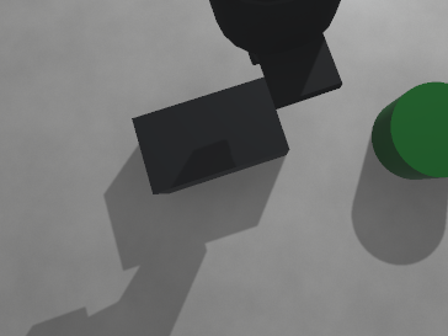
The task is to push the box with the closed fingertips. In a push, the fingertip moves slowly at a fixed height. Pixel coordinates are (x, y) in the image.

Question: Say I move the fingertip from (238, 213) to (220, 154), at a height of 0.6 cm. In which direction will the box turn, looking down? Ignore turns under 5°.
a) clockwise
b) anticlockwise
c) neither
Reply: c
